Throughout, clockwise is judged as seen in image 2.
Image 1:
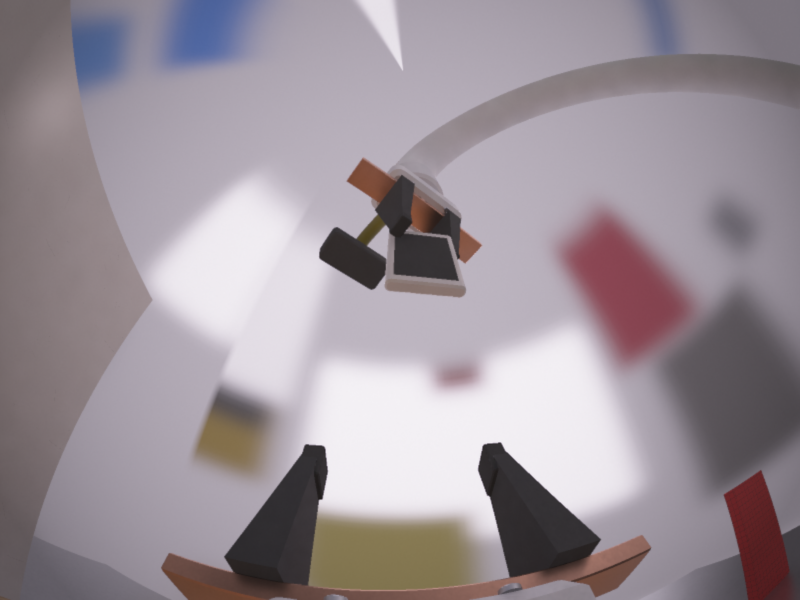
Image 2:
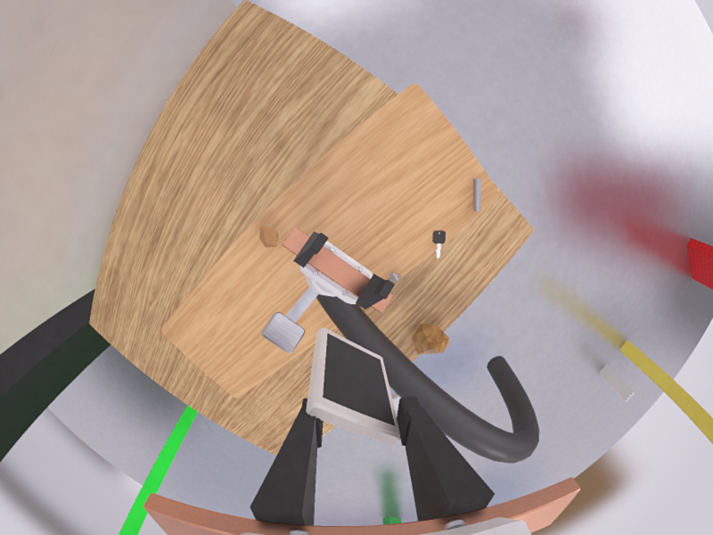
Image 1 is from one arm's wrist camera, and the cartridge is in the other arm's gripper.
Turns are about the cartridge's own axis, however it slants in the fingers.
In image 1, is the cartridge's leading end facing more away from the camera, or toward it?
Toward

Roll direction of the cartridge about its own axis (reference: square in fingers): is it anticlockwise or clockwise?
Clockwise

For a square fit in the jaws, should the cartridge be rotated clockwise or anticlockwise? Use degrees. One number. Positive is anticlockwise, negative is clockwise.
+30.6
